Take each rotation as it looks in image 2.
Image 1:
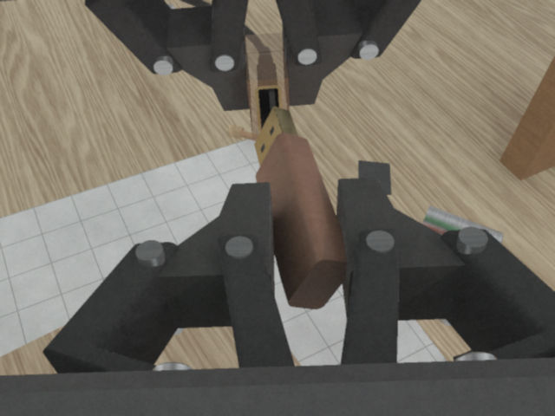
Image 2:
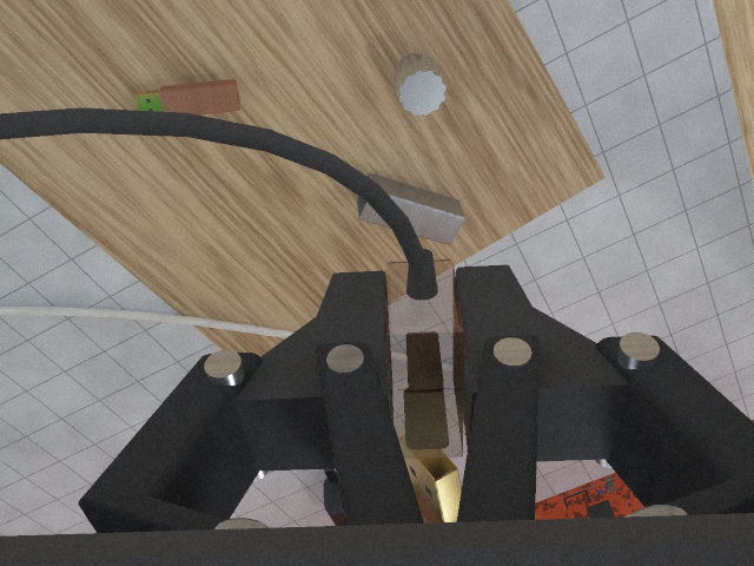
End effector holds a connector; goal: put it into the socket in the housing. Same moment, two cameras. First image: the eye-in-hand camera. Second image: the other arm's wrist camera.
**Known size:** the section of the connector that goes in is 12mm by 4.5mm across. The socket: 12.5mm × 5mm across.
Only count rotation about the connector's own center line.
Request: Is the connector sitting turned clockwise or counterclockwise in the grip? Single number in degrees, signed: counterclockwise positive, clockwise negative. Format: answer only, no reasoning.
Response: 28.0
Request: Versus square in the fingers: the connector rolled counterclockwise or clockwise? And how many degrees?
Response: 28.0 degrees counterclockwise
